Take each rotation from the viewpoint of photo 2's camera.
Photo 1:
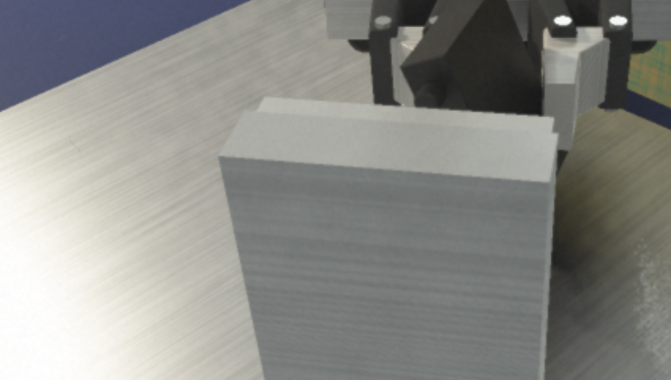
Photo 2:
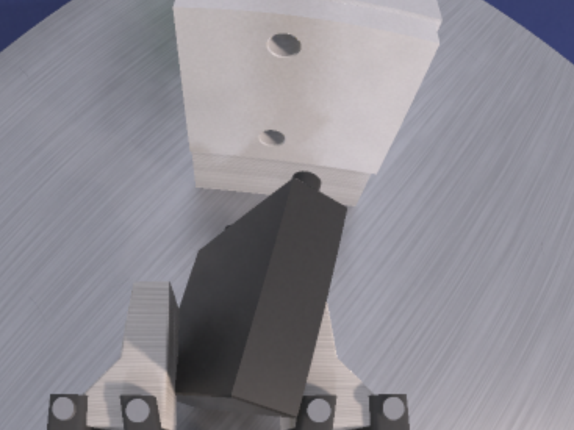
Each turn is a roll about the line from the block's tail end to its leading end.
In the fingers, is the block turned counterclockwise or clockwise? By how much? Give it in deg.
24° clockwise

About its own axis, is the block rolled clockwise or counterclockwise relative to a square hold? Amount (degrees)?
24° clockwise
